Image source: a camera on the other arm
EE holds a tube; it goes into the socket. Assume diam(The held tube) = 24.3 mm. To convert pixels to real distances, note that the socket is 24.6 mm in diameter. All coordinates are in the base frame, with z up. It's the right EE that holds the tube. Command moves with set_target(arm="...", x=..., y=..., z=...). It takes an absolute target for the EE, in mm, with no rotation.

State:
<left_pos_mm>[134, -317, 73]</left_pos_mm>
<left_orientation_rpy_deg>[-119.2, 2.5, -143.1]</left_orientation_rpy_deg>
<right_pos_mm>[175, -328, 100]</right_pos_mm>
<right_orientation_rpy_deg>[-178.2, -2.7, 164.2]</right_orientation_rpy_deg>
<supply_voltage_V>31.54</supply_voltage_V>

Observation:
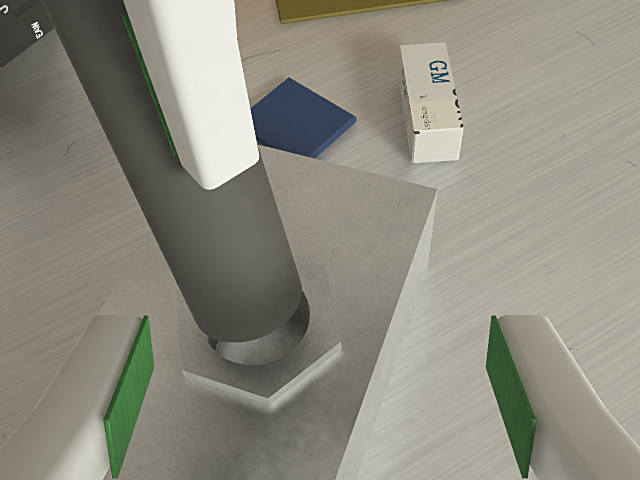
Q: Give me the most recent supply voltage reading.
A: 31.54 V
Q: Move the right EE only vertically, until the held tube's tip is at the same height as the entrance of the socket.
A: set_target(arm="right", x=175, y=-328, z=91)
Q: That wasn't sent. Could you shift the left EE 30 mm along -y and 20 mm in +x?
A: set_target(arm="left", x=154, y=-347, z=73)
